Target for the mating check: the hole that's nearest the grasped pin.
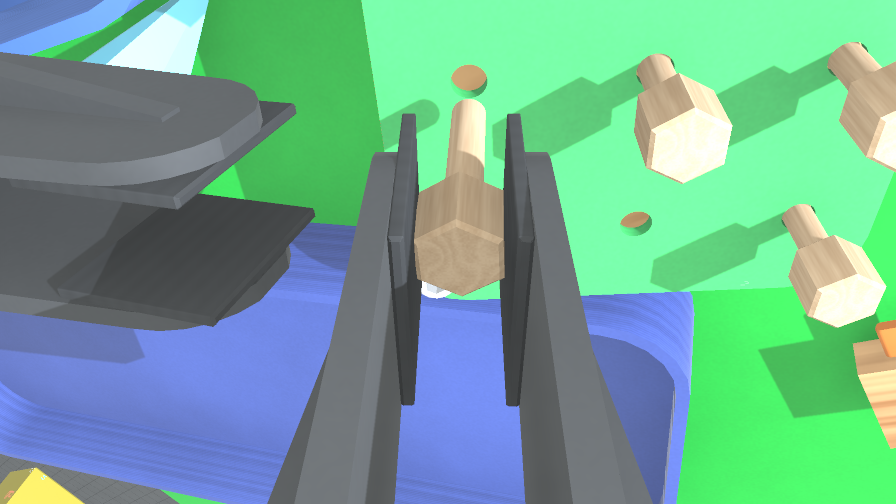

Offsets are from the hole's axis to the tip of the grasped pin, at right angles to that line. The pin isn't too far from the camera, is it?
Yes, it is.

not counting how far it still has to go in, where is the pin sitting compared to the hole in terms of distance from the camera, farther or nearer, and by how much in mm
farther, 1.2 mm

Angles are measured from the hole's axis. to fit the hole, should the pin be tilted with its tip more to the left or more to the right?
left

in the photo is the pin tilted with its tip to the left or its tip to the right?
right

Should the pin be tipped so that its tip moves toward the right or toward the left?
Its tip should move toward the left.
